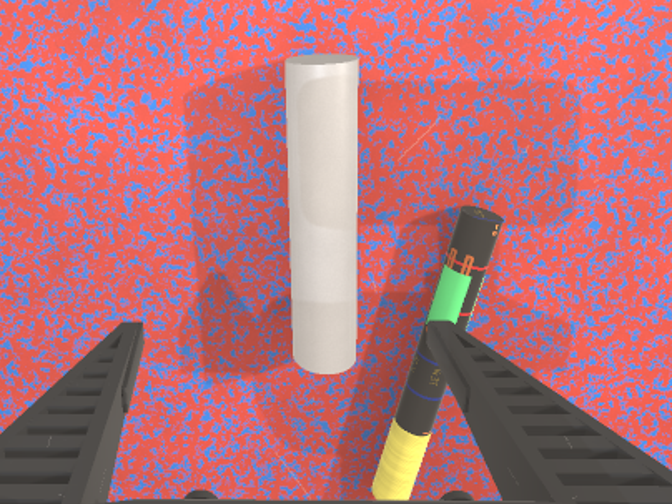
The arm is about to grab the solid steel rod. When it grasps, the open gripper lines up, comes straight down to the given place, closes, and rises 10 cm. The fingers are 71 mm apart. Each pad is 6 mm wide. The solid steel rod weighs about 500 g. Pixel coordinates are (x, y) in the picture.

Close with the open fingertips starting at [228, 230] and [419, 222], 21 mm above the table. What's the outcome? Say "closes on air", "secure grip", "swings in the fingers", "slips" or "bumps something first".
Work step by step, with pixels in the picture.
Way in: clear.
The fingers overlap it by 5 mm from their tips.
They meet a corner or a slope.
That's too steep for friction to hold.
Answer: slips
